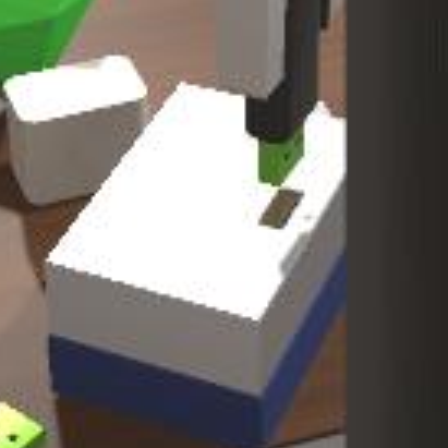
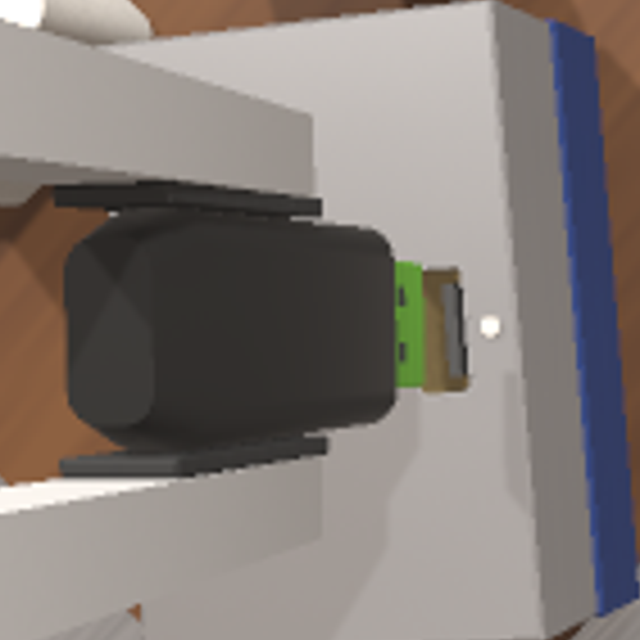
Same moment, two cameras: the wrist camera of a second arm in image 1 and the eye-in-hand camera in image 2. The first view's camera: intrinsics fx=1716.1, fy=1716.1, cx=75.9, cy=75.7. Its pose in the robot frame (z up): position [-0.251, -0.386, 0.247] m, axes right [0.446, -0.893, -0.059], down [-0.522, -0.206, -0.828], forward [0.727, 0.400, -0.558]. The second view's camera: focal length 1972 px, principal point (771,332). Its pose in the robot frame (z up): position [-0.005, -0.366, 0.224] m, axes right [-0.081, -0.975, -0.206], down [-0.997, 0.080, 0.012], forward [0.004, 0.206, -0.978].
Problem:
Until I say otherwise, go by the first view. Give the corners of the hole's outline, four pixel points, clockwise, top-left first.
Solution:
(280,186), (305,192), (282,230), (256,224)

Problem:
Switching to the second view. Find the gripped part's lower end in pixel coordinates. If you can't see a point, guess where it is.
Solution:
(402,324)

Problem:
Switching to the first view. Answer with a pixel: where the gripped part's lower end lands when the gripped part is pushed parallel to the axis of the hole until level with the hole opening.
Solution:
(281,206)

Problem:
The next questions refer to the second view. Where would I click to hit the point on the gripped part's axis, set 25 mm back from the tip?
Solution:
(287,327)

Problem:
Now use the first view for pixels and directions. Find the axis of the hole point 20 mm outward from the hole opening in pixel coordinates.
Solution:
(281,125)

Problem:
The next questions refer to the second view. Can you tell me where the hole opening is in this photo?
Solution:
(440,330)

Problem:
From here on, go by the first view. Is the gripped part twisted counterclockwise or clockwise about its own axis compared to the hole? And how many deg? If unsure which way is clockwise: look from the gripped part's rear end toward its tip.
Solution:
3° clockwise

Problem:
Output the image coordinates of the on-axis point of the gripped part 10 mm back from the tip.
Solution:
(282,126)

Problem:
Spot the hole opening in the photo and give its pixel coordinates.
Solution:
(281,208)

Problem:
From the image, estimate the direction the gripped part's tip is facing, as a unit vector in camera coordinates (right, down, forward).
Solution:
[0.06, 0.83, 0.56]

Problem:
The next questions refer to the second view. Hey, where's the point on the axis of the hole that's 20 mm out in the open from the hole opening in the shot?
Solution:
(359,333)

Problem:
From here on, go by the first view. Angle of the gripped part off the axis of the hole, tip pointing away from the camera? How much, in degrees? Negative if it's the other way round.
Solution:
0

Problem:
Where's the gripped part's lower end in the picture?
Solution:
(281,168)

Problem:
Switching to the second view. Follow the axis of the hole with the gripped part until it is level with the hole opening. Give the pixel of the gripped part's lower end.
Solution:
(438,324)

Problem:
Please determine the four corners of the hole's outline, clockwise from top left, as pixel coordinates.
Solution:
(411,270), (460,266), (470,391), (421,394)

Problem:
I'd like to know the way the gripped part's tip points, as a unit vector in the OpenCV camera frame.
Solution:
[0.21, -0.01, 0.98]

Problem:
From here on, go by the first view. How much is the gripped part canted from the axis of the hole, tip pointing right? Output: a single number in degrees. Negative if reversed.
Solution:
0

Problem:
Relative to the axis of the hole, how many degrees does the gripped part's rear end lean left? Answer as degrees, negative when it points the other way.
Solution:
0
